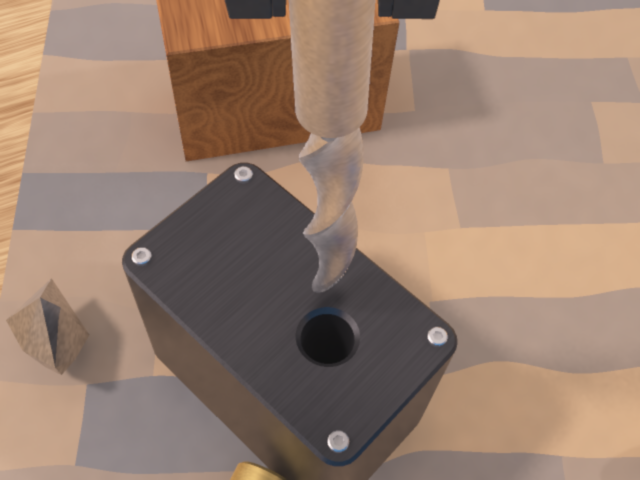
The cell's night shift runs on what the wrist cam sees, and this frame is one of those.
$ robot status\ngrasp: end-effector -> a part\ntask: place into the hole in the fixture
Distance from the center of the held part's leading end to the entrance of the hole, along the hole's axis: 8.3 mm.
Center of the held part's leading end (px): [330, 274]
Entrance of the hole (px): [327, 336]
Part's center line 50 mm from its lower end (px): [331, 164]
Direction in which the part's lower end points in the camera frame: [0.01, 0.45, 0.89]
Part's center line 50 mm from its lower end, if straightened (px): [344, 151]
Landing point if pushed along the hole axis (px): [328, 289]
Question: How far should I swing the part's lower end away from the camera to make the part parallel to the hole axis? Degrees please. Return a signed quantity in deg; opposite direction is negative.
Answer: -4
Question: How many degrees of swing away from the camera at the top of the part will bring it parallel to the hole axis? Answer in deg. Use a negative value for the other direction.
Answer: 4
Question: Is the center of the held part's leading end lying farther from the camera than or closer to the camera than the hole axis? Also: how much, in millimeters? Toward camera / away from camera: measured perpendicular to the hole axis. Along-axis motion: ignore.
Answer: Farther, 12.7 mm
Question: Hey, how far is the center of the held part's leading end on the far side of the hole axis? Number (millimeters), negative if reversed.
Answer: 12.7
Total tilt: 5°
